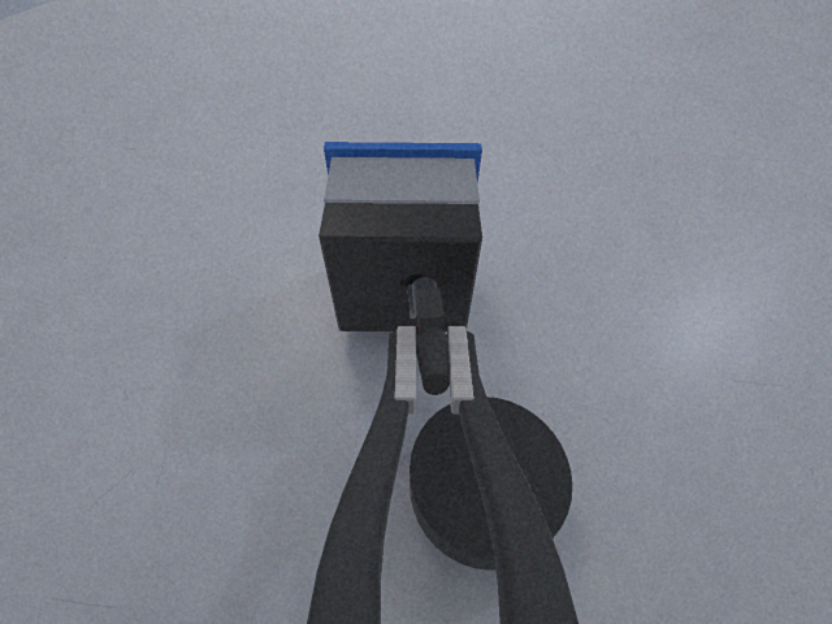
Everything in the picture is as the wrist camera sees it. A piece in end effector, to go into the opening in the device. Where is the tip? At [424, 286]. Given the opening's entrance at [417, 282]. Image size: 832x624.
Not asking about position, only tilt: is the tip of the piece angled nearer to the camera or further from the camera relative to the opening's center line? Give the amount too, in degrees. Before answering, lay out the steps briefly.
If it were straight, the piece would be seen about 49° from end-on
It's seen about 43° from end-on
Its tail end leans 49 - 43 = 6° nearer to the camera, so its tip points further from the camera
Final answer: further, 6°

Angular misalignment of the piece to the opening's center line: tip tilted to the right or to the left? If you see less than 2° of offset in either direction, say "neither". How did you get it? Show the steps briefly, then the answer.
Tip at [424, 286]
30 mm back along its center line: [432, 352]
If it were straight, that would be at [425, 358]
The difference has a component of 7.1 px to the right
At about 3.23 px/mm, that's 7.1 / 3.23 = 2.2 mm
Its tail end leans asin(2.2 / 30) = 4° that way, so its tip points to the left
Final answer: left

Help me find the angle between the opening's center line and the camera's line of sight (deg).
49°

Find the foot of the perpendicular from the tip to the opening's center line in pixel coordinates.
[417, 285]

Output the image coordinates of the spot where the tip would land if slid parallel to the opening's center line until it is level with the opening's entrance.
[423, 283]
